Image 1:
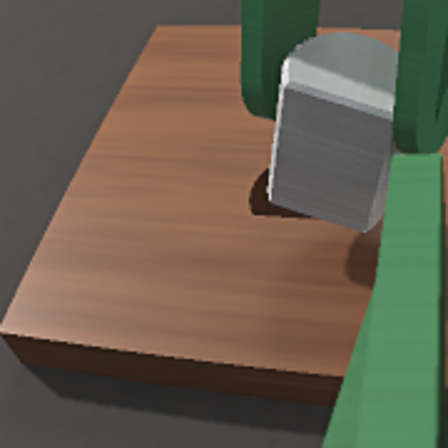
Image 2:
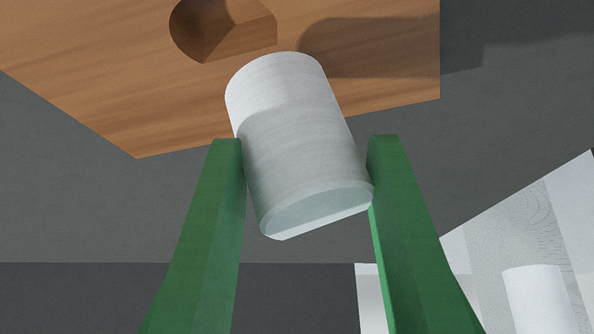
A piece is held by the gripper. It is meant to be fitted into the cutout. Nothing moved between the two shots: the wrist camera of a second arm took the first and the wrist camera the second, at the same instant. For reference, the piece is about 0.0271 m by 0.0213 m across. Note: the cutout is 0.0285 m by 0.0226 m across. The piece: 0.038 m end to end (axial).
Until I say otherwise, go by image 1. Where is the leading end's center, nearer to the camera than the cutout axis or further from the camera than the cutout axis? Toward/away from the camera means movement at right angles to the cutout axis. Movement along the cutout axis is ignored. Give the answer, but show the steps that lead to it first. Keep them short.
Image 1: leading end at [326, 195], cutout at [305, 193]
Image 2: leading end at [274, 87], cutout at [225, 34]
Let g be the gap along the axis, d the offset away from image 1's camera, and s the offset to the right in image 1
s ≈ 4.9 mm
In image 1 it looks -1.6 mm out along the axis: 0.69 g + 0.72 d - 0.01 s = -1.6
In image 2 it looks 12.1 mm out along the axis: 0.72 g - 0.44 d - 0.53 s = 12.1
Solving: g = 12.0 mm, d = -13.7 mm
So: nearer
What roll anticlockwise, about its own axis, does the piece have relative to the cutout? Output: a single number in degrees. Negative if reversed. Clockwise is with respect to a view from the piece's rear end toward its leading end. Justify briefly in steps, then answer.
Across its leading end, its midline runs from [275, 179] to [378, 212]
Matched to the cutout, that would run from [274, 182] to [379, 208]
So it's rolled about 5° clockwise
So: -5
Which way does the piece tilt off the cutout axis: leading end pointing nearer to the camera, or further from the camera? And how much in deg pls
further, 7°
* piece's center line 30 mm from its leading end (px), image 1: [345, 104]
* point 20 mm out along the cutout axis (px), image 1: [292, 134]
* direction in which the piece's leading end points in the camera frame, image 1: [-0.22, 0.59, 0.77]
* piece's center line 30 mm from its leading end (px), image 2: [308, 183]
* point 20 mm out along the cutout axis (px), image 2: [222, 97]
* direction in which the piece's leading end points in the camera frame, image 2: [-0.28, -0.84, 0.47]
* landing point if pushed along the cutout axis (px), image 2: [274, 52]
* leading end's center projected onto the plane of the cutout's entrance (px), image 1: [333, 229]
